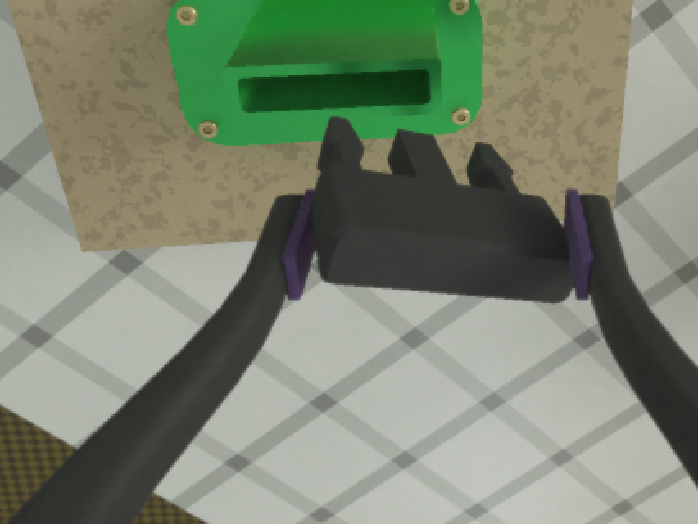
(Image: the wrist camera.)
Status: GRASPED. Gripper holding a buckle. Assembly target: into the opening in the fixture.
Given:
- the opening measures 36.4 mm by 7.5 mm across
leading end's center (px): (409, 146)
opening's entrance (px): (335, 91)
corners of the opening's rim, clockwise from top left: (236, 78), (429, 69), (431, 104), (241, 113)
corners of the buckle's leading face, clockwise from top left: (330, 115), (492, 144), (481, 173), (320, 147)
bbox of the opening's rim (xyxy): [236, 69, 431, 113]
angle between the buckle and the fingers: 16.4°
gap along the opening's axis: 10 mm
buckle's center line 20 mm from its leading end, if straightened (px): (411, 209)
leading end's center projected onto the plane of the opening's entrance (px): (409, 121)

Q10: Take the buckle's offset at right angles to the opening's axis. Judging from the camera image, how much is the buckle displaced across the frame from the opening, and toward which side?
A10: 15 mm toward the right

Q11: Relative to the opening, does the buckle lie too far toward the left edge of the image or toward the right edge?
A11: It lies too far toward the right edge.

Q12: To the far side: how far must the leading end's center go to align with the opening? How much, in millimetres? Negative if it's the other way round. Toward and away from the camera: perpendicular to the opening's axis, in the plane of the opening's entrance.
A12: -5

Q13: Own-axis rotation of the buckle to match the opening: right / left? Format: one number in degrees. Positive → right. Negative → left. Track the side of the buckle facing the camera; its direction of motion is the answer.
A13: -20.4

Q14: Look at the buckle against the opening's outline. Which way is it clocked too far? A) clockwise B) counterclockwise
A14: A

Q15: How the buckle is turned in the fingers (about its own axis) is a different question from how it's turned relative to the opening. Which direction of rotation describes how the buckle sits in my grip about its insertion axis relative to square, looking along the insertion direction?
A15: Clockwise

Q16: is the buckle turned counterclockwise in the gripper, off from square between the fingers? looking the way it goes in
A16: no
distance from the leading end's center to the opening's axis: 16 mm
